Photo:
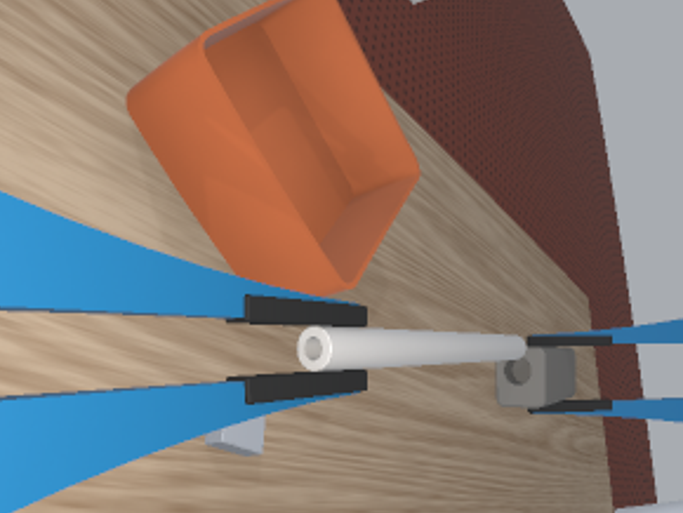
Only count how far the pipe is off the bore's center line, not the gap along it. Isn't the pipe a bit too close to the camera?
Yes

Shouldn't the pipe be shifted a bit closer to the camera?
No

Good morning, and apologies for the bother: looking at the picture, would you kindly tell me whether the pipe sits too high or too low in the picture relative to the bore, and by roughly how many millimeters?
Too high, by 9.9 mm

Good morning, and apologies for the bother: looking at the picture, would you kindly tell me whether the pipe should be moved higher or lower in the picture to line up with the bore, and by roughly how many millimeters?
Lower, by 9.9 mm
